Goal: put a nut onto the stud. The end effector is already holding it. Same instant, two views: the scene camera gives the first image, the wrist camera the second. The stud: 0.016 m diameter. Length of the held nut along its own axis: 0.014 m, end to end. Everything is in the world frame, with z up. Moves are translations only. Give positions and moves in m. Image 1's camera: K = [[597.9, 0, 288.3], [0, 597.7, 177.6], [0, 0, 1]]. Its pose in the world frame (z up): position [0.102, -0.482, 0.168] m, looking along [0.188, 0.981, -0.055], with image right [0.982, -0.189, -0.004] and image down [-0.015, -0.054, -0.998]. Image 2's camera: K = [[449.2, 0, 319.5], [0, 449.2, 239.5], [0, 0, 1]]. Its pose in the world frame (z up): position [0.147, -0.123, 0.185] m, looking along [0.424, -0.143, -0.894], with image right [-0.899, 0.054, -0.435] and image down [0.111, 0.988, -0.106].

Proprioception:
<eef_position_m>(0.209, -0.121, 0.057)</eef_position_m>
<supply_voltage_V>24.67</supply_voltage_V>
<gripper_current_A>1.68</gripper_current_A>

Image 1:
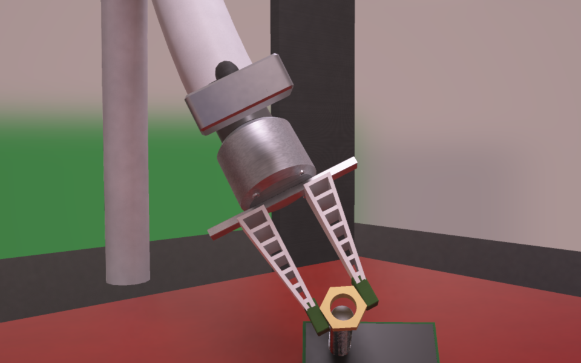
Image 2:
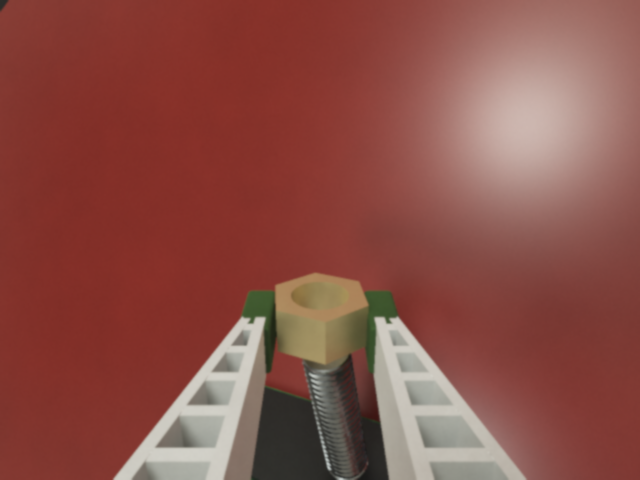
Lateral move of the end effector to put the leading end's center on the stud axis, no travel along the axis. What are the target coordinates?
(0.208, -0.121, 0.056)

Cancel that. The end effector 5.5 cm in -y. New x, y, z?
(0.209, -0.176, 0.057)
